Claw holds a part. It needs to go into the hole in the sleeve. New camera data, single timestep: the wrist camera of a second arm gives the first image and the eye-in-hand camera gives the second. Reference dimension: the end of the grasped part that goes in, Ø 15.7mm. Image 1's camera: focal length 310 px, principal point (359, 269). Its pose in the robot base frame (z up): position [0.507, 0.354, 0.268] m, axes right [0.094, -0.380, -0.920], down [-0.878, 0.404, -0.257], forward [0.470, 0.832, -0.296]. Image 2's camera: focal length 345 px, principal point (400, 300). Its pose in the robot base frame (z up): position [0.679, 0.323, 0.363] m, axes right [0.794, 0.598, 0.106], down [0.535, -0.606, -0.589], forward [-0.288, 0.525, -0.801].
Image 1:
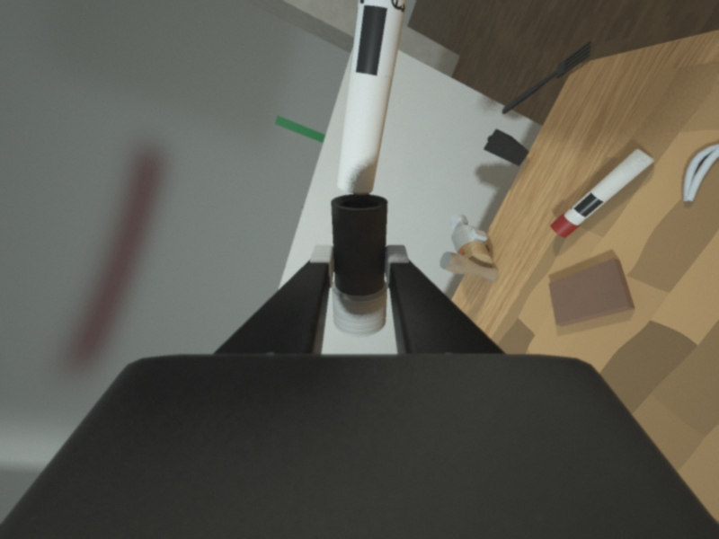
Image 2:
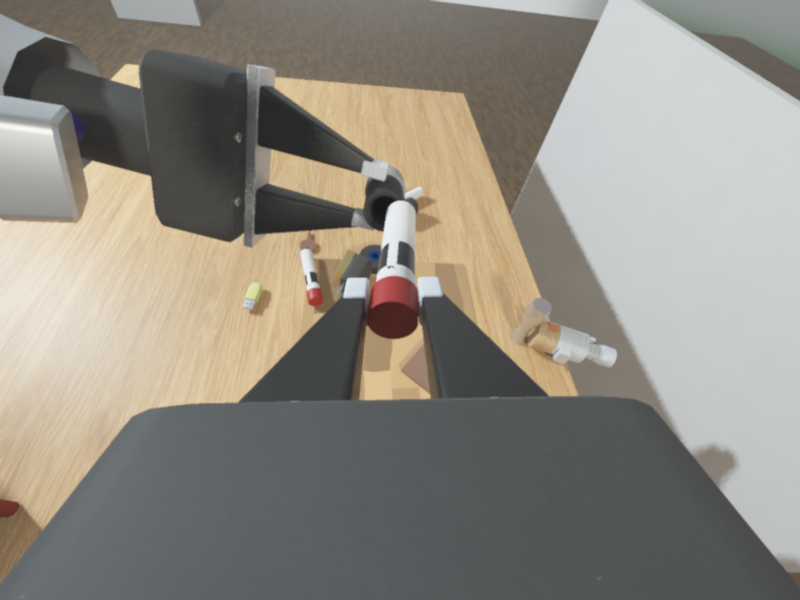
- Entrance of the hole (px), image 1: (359, 201)
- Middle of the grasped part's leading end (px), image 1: (354, 189)
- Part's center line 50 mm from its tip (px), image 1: (375, 49)
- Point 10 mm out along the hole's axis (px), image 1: (359, 176)
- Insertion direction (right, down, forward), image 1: [0.00, 0.88, 0.48]
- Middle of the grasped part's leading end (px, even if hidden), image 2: (401, 213)
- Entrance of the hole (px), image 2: (384, 211)
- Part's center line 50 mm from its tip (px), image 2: (397, 265)
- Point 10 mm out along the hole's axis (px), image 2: (384, 217)
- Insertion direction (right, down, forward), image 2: [-0.02, -0.53, 0.85]
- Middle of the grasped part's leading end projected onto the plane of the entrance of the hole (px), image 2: (401, 212)
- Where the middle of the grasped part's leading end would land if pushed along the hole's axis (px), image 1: (354, 195)
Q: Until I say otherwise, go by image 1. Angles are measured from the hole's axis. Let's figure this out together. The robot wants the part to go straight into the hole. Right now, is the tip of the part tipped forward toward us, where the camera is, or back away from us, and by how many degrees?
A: Back away from us, 2 degrees.
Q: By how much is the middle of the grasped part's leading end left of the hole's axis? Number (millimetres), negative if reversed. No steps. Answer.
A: 2
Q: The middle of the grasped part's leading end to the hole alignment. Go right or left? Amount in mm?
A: Right, 2 mm
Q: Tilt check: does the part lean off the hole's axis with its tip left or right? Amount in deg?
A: Left, 9 degrees
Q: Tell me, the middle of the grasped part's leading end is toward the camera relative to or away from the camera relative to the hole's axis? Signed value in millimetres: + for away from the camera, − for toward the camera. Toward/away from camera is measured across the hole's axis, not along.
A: 9
